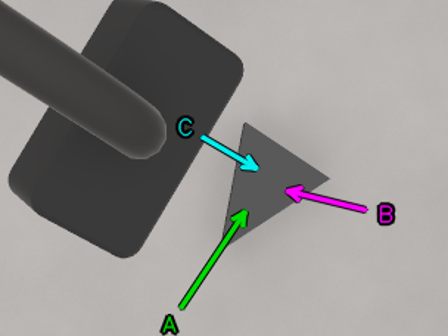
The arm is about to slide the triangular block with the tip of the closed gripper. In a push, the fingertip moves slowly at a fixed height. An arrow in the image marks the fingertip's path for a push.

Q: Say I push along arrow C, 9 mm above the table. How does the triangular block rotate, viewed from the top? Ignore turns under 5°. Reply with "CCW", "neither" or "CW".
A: CW
